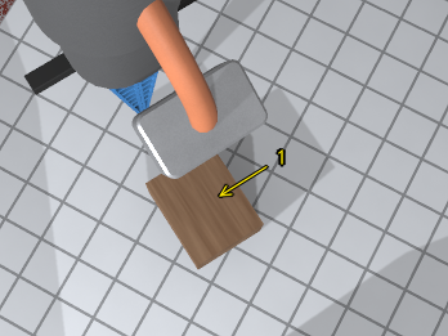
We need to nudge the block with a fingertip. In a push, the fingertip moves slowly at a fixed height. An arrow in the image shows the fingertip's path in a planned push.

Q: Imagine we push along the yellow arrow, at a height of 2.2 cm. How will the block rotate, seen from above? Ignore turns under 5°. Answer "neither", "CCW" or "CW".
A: neither

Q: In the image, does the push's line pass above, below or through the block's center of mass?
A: Through it

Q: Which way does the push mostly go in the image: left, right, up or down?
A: left

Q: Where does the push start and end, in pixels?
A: From (266, 166) to (220, 195)
